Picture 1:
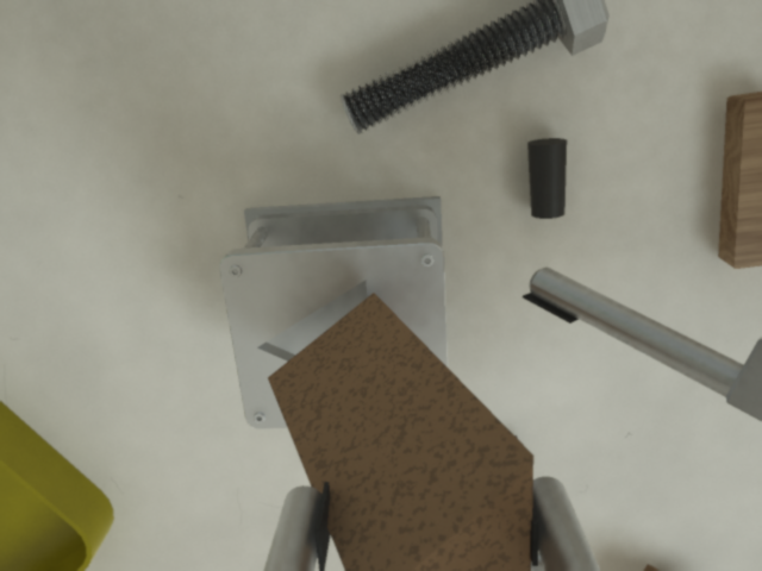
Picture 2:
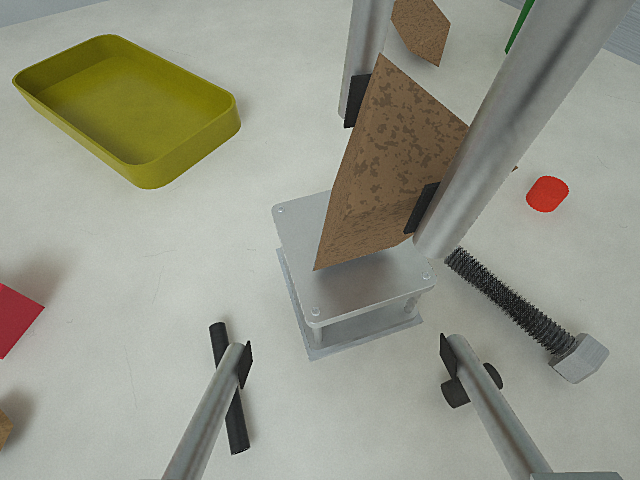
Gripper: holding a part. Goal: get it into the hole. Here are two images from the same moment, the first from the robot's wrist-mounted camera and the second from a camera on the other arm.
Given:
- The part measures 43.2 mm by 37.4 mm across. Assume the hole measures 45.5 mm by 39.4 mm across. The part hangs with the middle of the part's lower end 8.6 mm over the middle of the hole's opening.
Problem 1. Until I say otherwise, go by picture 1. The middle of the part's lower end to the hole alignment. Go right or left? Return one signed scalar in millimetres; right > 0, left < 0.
-3.9
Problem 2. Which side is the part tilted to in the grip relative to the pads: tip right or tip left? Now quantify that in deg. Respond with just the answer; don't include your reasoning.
left, 21°
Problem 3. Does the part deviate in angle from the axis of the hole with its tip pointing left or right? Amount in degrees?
left, 21°
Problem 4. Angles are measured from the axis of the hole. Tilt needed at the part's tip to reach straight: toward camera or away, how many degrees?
Toward, 5°
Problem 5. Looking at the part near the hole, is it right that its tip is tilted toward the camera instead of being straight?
No
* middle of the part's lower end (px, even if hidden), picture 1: (341, 358)
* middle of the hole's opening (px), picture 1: (332, 344)
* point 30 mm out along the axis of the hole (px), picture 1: (322, 389)
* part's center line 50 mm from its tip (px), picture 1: (396, 441)
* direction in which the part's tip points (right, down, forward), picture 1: [-0.34, -0.33, 0.88]
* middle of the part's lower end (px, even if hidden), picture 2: (347, 234)
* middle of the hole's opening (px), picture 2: (346, 237)
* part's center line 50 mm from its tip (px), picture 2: (370, 202)
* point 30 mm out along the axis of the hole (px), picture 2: (349, 201)
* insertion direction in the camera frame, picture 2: [0.02, 0.56, 0.83]
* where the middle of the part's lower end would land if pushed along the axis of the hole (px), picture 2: (346, 244)
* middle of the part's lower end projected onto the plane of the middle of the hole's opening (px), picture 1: (343, 346)
